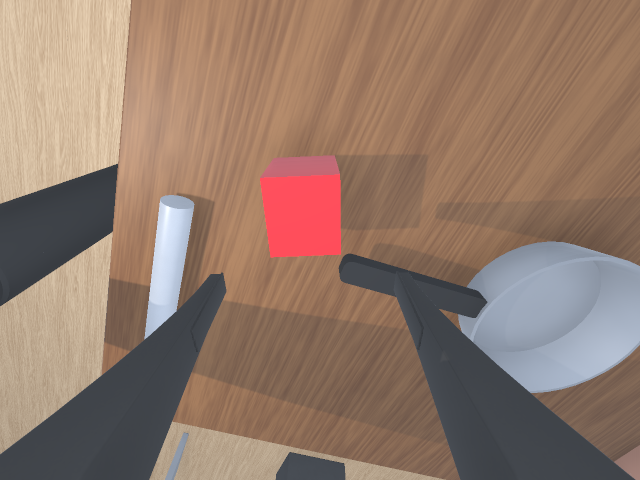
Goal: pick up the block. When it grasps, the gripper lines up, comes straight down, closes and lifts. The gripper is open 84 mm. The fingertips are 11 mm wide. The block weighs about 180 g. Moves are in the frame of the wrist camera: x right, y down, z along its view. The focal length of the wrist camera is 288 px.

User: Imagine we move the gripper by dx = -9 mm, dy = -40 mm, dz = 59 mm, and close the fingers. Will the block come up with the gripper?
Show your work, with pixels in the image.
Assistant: Open fingertips: [240, 212] and [360, 211]
Their height above the table: 60 mm
Way in: clear.
The fingers overlap it by 6 mm from their tips.
Width at the pads: 51 mm
Once gripped, the pads press on it head-on.
Weight: about 180 g
Center of mass: [304, 202], 3 mm horizontally from the middle of where it's gripped
The pads can hold that.
Answer: Yes.

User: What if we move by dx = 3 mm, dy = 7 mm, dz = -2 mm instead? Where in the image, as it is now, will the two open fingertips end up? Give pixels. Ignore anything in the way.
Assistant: [230, 296] and [403, 295]

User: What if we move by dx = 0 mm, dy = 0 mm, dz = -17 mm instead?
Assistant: [212, 287] and [404, 286]

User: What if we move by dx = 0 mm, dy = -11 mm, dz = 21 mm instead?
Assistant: [237, 256] and [385, 255]

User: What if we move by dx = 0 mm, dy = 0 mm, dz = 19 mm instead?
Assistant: [236, 277] and [386, 275]
